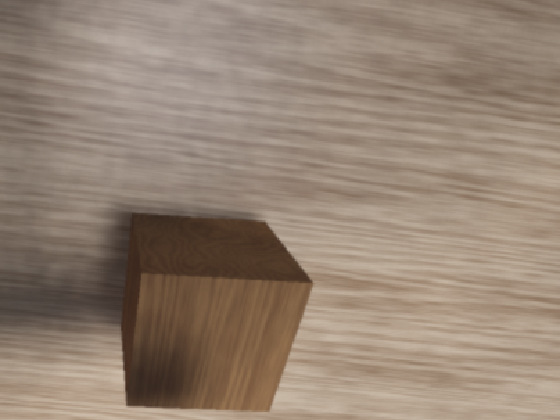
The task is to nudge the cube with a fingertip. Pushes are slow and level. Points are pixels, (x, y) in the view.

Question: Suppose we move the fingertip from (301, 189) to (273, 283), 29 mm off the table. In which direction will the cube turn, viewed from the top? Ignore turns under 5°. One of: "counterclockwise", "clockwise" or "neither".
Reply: clockwise
